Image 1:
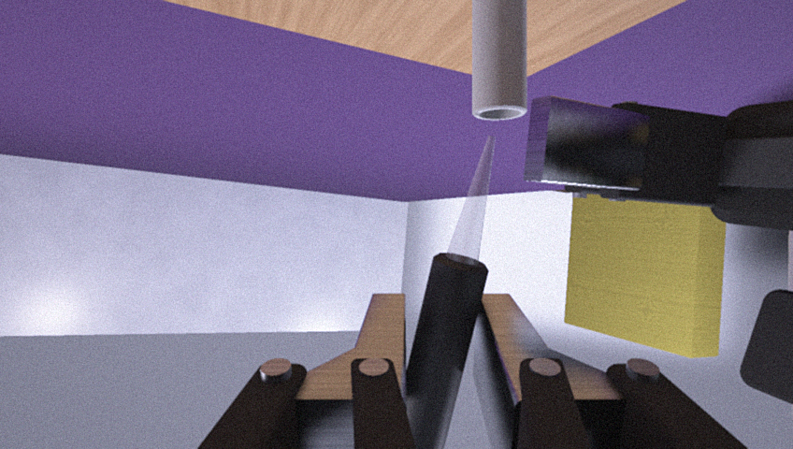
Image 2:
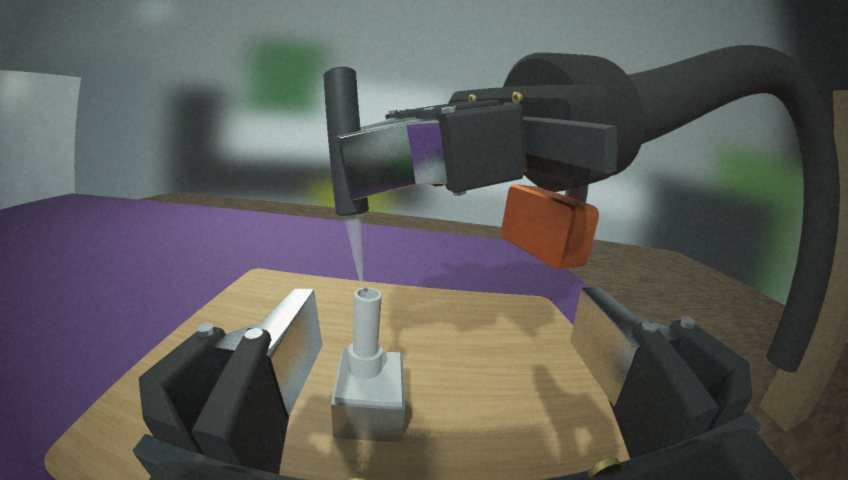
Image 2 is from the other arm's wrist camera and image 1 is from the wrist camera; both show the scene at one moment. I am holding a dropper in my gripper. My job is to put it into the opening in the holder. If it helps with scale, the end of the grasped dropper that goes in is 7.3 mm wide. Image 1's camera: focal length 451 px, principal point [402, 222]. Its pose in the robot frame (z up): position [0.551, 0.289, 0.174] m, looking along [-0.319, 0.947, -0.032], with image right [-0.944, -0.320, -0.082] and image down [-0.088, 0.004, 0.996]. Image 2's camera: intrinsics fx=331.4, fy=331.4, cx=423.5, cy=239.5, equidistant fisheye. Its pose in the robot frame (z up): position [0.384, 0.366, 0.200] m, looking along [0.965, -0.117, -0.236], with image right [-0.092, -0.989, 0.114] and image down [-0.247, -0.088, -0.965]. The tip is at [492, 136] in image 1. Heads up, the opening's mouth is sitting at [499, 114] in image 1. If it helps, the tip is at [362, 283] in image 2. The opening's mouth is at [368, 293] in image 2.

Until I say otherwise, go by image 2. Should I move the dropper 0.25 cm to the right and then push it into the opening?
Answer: No. Tilt the dropper's back end 11° to the right and 10° toward the viewer, pivoting on its tip. Then make that move, and slide it straight in.
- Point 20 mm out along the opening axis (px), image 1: [499, 211]
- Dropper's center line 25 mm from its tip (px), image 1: [464, 249]
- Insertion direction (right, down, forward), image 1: [0.00, -1.00, 0.00]
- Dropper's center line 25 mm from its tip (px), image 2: [353, 219]
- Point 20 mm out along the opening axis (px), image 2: [371, 246]
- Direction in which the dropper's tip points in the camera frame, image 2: [0.10, 0.98, 0.18]
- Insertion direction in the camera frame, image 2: [-0.12, 0.94, 0.32]
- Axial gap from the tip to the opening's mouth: 0.41 cm
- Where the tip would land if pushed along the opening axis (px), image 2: [361, 292]
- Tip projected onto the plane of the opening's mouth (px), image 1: [492, 117]

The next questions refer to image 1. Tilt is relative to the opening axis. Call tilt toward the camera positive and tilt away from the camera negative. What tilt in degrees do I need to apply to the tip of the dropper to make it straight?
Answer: -6°

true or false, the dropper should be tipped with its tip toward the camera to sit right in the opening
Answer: false

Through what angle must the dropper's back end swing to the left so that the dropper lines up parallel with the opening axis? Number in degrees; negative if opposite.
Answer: -14

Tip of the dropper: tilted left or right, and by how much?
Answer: Right by 14°
